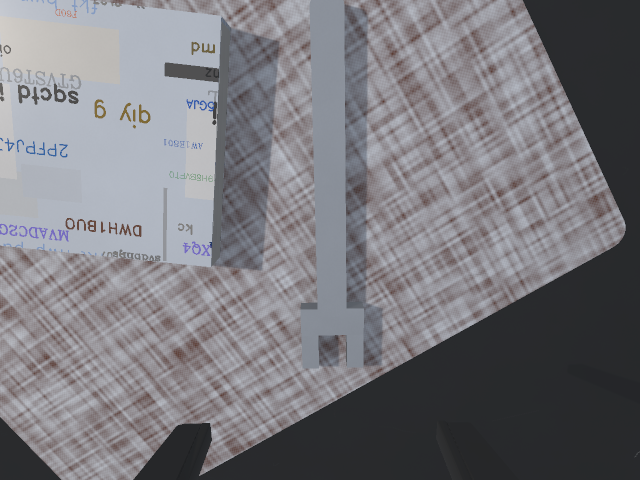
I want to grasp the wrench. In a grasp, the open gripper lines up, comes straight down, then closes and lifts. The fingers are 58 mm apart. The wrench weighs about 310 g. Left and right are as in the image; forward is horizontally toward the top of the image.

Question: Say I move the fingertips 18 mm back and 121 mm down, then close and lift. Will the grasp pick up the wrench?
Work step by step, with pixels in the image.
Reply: Open fingertips: (271, 305) and (373, 304)
Their height above the table: 17 mm
Way in: clear.
Between the pads: nothing. They close 7 mm short of it.
Answer: No
